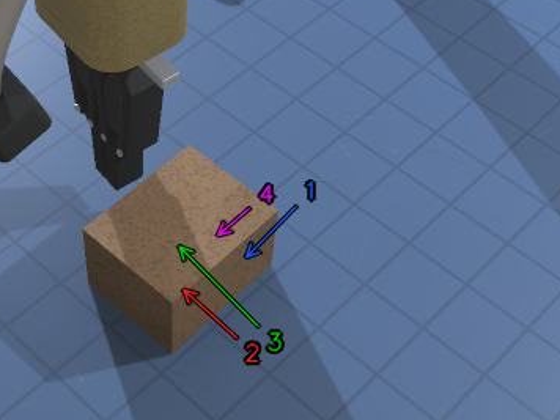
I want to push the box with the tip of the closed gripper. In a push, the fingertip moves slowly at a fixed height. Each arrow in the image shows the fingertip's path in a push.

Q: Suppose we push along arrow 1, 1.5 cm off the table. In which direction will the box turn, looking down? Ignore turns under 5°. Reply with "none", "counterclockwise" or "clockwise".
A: clockwise
